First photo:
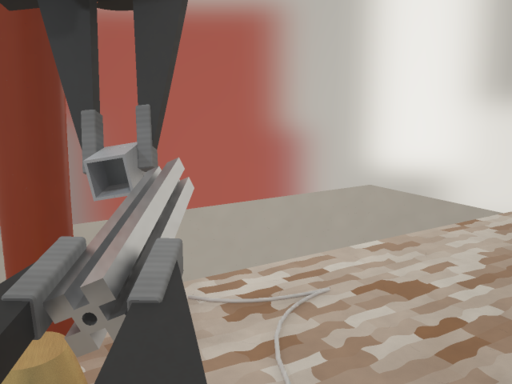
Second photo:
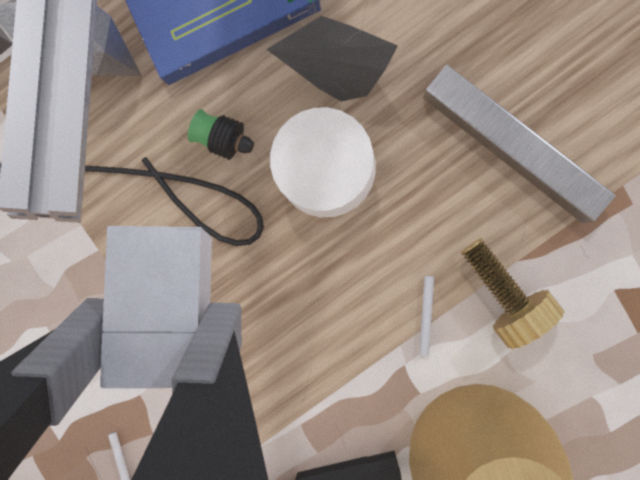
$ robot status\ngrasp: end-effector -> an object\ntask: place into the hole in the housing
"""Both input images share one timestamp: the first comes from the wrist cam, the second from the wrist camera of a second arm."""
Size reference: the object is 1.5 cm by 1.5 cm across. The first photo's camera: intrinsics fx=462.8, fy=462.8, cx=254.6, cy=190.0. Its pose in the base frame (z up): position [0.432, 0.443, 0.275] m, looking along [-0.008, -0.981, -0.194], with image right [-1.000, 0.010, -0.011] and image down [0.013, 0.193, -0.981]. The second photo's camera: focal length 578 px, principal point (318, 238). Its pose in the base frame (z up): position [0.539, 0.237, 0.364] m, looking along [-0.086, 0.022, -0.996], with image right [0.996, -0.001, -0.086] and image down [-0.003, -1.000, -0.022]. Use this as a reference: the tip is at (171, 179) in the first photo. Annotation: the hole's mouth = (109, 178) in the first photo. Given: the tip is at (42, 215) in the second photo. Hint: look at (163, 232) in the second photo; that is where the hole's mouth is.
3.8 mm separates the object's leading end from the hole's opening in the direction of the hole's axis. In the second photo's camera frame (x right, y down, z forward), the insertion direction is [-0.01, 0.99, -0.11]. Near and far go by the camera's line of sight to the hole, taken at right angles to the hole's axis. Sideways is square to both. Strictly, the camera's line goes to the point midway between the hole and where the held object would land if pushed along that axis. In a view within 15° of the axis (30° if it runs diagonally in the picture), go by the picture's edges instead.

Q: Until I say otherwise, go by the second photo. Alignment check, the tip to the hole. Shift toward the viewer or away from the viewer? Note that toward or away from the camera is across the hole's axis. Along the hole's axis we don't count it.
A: Toward
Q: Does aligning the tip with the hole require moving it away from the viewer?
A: No
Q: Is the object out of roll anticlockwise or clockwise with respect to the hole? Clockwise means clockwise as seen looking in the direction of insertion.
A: Anticlockwise
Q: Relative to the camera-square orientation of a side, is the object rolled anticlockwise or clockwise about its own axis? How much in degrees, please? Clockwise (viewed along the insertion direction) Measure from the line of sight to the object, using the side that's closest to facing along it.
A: 8° clockwise
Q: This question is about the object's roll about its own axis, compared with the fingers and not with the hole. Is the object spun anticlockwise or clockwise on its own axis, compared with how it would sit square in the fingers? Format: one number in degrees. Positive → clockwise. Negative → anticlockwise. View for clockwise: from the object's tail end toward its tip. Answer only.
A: -25
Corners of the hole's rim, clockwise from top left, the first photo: (86, 163), (122, 157), (130, 192), (95, 197)
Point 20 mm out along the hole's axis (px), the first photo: (94, 190)
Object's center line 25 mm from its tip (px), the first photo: (160, 198)
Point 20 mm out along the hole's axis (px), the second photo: (166, 142)
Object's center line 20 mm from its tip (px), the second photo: (49, 129)
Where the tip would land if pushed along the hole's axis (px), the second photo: (41, 232)
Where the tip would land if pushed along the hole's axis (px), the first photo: (172, 177)
